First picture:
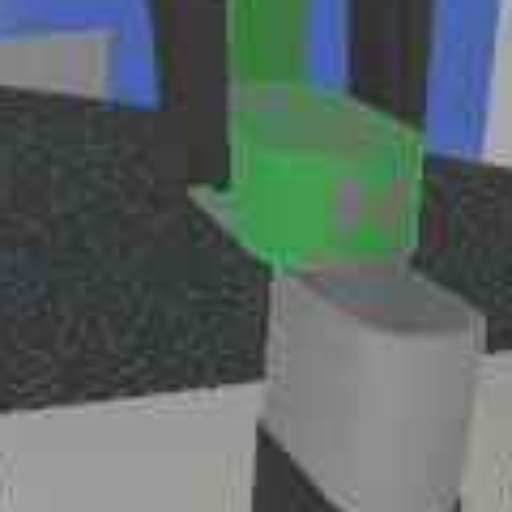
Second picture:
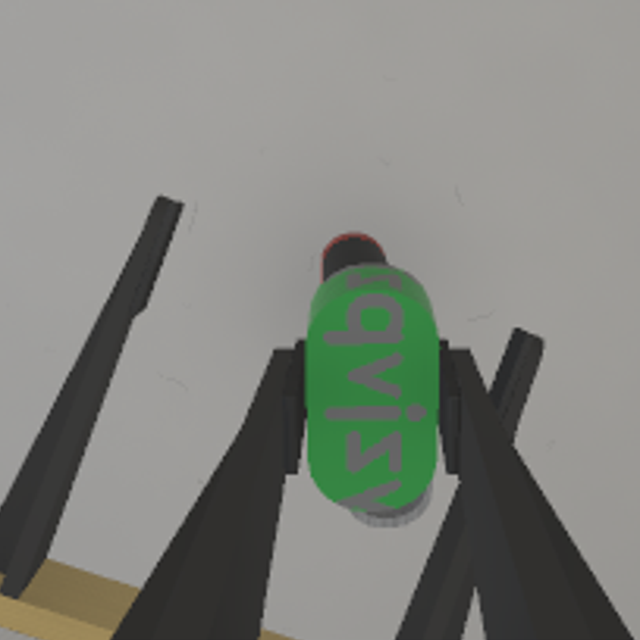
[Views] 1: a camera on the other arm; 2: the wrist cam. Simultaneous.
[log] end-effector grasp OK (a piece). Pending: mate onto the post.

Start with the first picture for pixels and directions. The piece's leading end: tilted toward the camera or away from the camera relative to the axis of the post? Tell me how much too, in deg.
away, 4.5°

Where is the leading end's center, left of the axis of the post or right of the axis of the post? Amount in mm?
left, 9.8 mm

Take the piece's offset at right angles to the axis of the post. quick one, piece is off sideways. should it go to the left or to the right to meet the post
to the right

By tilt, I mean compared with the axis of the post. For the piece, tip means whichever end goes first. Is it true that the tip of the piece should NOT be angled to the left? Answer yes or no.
no

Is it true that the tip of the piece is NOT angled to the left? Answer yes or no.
yes

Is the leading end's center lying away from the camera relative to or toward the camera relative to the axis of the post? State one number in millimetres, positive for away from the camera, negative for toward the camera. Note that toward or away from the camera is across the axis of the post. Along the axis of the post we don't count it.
11.9

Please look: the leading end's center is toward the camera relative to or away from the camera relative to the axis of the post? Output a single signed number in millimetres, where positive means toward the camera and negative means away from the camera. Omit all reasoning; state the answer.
-11.9
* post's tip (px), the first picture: (374, 285)
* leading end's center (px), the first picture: (296, 217)
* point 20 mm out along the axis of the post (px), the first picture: (391, 109)
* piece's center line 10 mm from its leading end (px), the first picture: (299, 138)
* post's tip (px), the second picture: (388, 443)
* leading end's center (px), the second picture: (370, 370)
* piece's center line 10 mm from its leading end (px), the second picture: (372, 396)
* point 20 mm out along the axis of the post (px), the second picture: (401, 499)
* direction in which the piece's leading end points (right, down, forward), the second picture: [-0.02, -0.30, 0.95]
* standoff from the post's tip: 3.9 mm
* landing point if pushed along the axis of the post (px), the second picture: (369, 361)
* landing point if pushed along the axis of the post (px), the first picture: (293, 247)

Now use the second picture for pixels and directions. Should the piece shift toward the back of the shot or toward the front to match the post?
Toward the back

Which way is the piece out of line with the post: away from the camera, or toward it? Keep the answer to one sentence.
It is out of line toward the camera.
